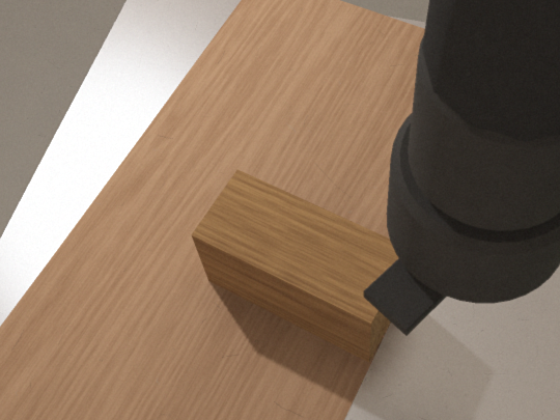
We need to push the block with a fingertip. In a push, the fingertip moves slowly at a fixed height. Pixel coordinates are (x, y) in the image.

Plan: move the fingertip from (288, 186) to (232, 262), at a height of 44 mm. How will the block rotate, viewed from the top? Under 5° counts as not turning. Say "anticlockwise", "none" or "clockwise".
anticlockwise

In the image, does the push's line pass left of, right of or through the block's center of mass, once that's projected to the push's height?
Left of it

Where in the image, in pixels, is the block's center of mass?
(303, 265)

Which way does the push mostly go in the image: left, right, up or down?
down
